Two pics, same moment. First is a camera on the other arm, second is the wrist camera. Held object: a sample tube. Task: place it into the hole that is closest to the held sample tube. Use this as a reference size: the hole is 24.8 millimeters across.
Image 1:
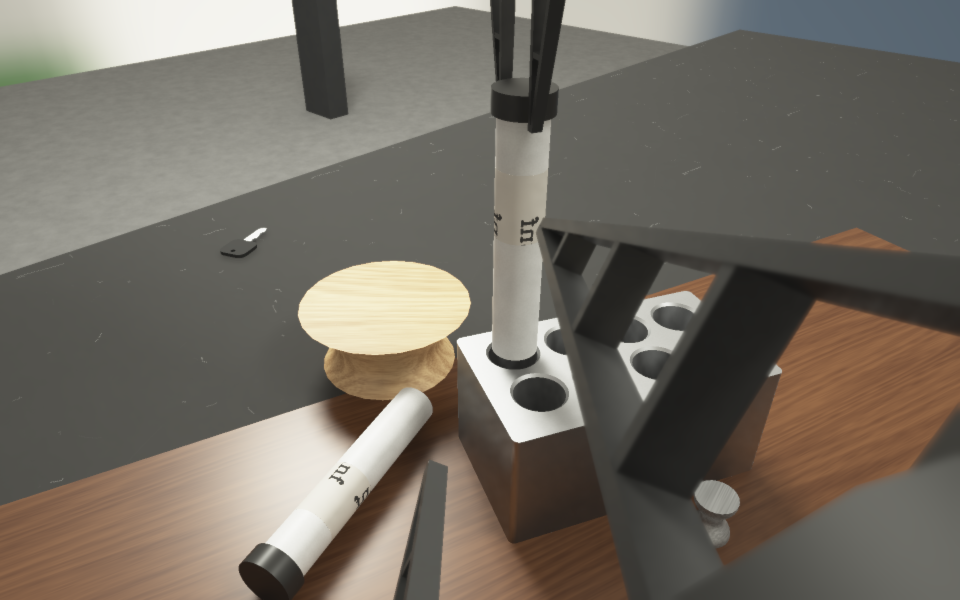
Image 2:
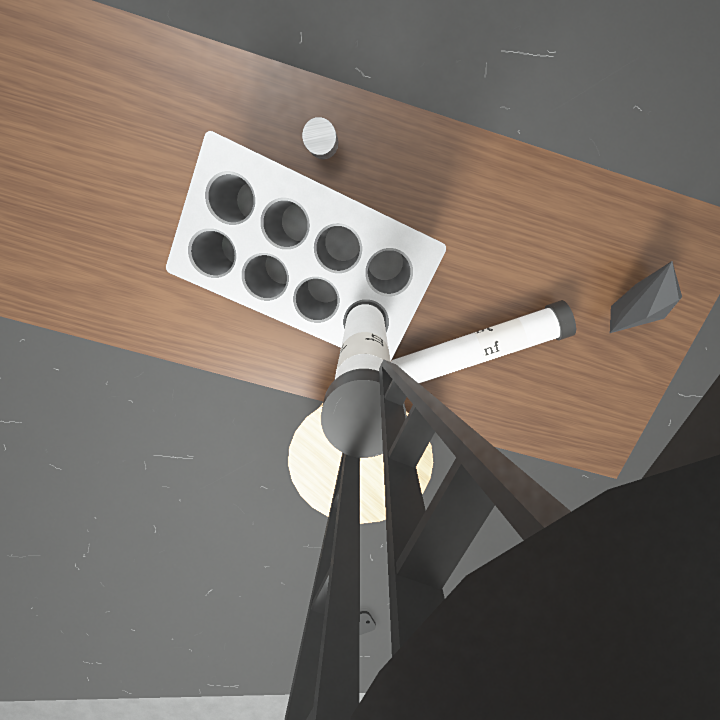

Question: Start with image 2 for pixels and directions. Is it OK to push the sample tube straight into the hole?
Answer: Yes. It's lined up and straight, so guide it straight in.
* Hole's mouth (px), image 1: (513, 352)
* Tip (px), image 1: (514, 348)
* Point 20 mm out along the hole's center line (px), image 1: (514, 319)
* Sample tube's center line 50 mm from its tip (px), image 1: (517, 261)
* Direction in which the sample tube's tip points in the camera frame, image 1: [0.00, 0.84, 0.54]
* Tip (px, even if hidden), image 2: (365, 322)
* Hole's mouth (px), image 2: (366, 322)
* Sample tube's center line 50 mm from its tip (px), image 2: (364, 347)
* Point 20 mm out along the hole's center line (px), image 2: (366, 330)
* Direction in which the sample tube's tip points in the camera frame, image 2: [0.01, -0.33, 0.94]
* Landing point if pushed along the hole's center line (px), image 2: (365, 321)
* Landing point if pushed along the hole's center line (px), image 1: (514, 352)
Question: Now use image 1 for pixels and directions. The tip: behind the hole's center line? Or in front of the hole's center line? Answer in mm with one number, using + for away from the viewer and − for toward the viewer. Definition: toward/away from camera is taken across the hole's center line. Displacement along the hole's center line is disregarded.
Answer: 0
